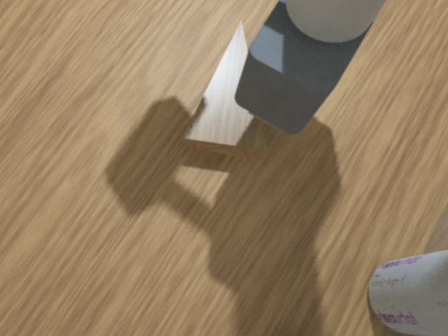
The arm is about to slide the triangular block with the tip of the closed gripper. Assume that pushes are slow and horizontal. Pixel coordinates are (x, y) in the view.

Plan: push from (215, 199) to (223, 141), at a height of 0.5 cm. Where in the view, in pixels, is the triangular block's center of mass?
(228, 106)

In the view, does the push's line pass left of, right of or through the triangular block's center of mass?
Through it

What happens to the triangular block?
It slides along with almost no turn.
